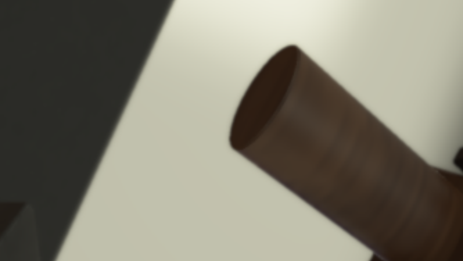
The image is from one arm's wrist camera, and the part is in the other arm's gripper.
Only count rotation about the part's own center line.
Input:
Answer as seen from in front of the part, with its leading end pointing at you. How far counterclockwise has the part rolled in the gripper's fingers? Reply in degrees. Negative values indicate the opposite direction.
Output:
-6
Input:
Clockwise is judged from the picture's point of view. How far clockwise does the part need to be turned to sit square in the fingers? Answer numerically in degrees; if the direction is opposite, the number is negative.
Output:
-6
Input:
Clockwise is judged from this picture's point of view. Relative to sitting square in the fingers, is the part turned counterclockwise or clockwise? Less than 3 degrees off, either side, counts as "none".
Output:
Clockwise
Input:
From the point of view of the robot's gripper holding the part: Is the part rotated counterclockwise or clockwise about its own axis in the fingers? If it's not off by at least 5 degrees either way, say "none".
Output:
Counterclockwise
